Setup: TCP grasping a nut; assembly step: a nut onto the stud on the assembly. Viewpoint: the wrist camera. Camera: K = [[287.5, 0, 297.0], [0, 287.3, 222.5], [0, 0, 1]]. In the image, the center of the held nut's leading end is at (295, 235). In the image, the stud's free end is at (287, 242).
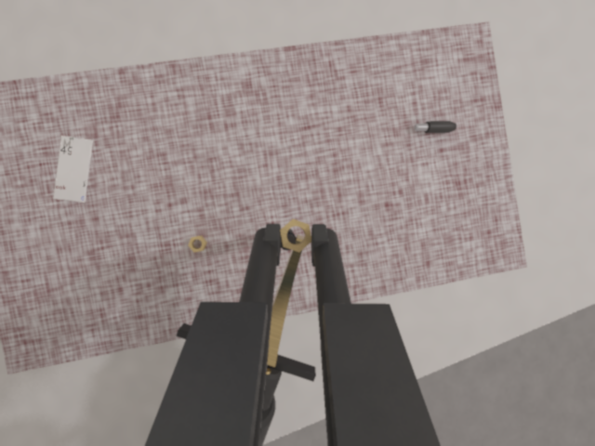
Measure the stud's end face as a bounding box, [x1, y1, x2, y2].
[279, 234, 295, 250]
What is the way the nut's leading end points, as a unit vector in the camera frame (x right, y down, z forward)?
[-0.07, 0.01, 1.00]
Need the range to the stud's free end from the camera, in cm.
16.7 cm
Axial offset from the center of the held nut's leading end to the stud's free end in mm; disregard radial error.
Hard to tell from nearly end-on: about 0 to 10 mm. A look from the side would settle it.
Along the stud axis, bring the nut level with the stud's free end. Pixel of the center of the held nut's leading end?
(295, 234)
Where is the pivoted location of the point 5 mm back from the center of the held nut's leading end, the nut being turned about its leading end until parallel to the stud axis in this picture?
(295, 235)
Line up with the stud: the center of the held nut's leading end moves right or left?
left
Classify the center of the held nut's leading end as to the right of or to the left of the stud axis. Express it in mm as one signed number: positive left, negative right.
-4.4
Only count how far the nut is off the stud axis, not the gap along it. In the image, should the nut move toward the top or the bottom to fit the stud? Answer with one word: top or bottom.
bottom
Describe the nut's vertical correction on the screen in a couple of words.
Move it down
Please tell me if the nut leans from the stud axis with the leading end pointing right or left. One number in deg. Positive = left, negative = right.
2.0
